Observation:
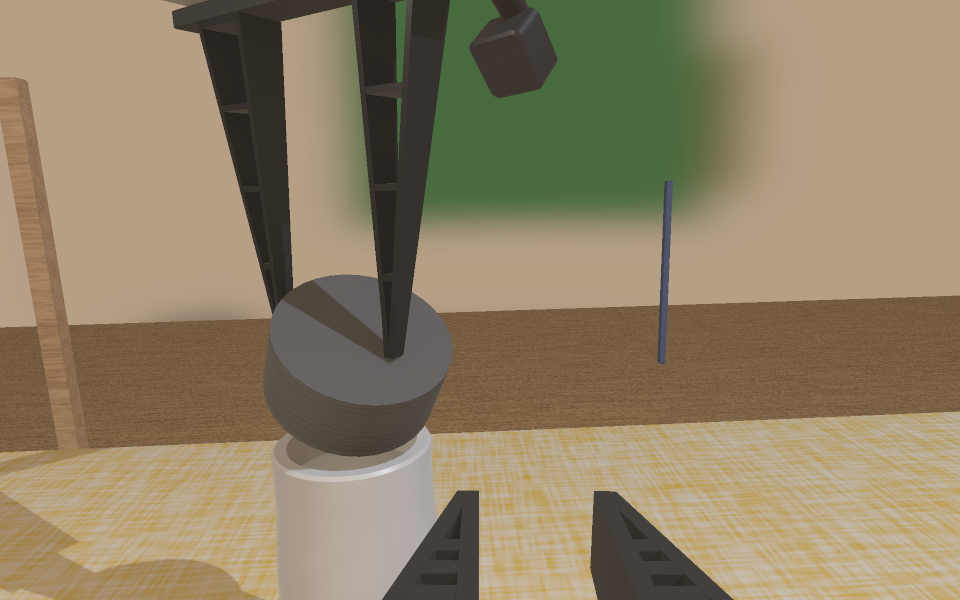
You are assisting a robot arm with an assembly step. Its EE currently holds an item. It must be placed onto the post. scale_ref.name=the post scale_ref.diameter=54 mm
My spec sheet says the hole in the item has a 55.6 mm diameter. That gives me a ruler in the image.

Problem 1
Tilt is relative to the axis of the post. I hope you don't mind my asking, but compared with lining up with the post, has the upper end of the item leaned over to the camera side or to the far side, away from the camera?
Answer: Camera side
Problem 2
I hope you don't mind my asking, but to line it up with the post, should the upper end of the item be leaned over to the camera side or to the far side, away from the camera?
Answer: Far side
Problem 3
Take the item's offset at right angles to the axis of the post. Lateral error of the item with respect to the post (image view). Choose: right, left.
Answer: Right
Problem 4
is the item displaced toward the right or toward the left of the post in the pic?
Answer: toward the right
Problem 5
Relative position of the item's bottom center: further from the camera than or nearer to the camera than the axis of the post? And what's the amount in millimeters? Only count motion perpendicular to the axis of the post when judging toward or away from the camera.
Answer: further, 6.6 mm
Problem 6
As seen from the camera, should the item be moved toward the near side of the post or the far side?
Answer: near
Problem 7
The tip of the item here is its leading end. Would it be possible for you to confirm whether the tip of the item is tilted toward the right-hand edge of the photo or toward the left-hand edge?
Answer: It is tilted toward the left-hand edge.
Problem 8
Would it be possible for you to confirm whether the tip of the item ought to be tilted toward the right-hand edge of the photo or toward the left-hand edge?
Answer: It ought to be tilted toward the right-hand edge.
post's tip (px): (352, 440)
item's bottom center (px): (351, 385)
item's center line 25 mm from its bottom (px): (364, 335)
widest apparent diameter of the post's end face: 154 px
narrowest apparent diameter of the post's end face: 63 px
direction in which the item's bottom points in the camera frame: [-0.30, 0.74, 0.61]
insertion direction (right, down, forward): [0.02, 0.98, 0.20]
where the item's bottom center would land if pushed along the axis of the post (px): (355, 432)
